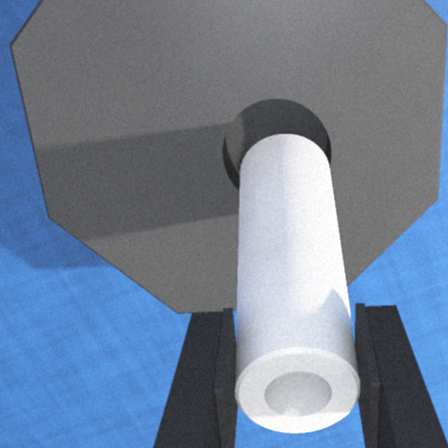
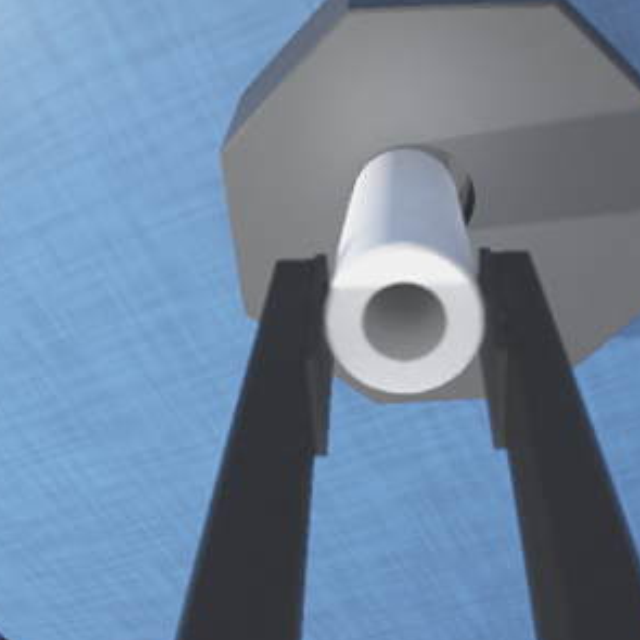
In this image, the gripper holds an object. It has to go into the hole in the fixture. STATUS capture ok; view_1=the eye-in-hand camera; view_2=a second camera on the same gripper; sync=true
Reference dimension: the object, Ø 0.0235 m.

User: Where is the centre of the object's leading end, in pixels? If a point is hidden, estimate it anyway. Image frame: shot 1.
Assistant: (285, 174)

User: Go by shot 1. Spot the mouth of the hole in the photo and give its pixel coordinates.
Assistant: (277, 154)

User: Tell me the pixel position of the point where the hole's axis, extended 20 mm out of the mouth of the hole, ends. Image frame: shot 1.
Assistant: (277, 177)

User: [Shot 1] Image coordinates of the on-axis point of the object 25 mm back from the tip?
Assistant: (288, 230)

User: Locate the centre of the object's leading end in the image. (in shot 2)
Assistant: (405, 199)

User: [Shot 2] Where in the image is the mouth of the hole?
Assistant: (413, 200)

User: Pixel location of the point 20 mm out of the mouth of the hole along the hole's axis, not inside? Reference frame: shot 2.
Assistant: (415, 243)

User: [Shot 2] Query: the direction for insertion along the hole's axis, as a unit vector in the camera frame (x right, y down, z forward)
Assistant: [-0.04, -0.54, 0.84]

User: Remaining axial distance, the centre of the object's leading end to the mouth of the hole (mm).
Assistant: 6 mm

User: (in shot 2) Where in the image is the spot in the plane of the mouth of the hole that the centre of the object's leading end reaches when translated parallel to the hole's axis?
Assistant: (404, 187)

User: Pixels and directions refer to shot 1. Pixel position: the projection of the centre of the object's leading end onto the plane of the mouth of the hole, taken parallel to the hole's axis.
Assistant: (284, 167)

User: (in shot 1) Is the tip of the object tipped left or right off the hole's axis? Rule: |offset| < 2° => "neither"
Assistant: neither

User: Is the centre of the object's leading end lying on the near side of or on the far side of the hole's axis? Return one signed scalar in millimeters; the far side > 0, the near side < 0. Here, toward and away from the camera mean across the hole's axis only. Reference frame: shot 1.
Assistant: 4

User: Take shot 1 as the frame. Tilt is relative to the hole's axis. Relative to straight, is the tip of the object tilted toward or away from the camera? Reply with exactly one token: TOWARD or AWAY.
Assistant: TOWARD

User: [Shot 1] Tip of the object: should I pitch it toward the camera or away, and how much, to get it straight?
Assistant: Away, 14°

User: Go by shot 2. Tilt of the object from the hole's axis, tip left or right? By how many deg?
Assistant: right, 1°

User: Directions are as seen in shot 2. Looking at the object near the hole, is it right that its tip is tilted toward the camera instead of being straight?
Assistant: No

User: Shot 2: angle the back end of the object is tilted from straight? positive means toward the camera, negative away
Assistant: +14°
